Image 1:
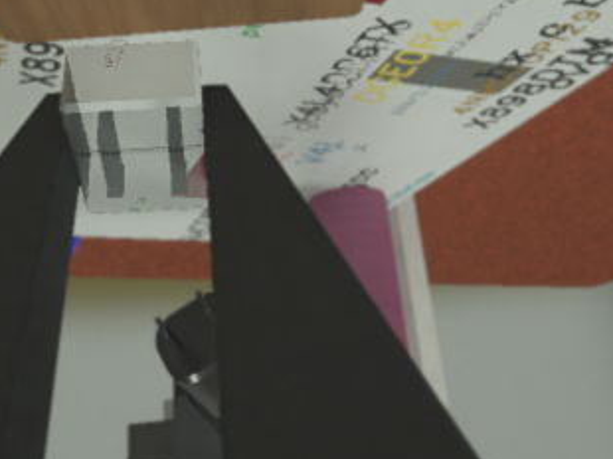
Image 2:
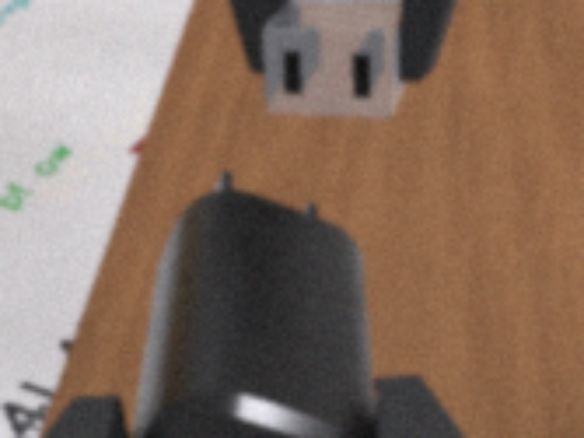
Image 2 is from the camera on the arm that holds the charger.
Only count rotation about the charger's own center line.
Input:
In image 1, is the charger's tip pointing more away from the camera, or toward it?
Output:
toward
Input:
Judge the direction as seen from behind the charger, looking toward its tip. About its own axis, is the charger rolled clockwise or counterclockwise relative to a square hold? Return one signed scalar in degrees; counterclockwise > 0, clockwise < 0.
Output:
-27
